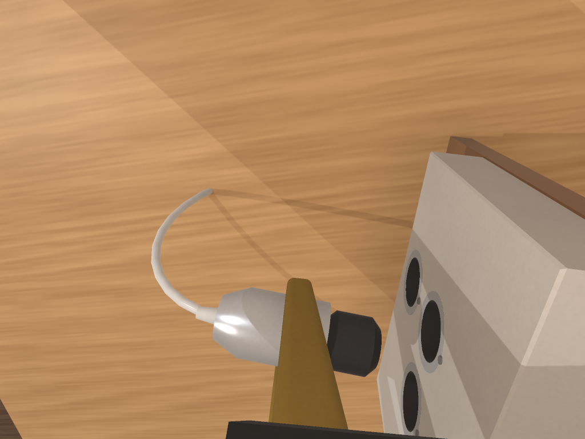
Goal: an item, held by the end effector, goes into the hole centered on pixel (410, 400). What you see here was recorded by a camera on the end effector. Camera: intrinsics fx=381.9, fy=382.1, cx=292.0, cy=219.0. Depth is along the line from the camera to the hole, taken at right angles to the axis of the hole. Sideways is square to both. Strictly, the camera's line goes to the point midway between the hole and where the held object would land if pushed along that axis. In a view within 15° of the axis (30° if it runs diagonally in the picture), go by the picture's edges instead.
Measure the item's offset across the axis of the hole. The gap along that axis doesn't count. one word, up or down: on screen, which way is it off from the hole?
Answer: up
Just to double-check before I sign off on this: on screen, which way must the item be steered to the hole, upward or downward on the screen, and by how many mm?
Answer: Downward, 12.0 mm
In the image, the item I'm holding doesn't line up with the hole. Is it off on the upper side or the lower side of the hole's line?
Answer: upper
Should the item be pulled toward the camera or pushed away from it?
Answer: pushed
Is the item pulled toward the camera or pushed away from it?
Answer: pulled
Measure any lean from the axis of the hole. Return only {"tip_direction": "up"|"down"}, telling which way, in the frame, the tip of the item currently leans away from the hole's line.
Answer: {"tip_direction": "down"}
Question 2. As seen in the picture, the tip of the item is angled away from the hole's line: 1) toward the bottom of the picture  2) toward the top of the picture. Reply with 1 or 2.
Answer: 1
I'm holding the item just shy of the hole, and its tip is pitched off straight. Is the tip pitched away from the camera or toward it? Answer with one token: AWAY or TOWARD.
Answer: AWAY
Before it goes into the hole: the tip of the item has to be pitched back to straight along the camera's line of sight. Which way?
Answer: Toward the lens
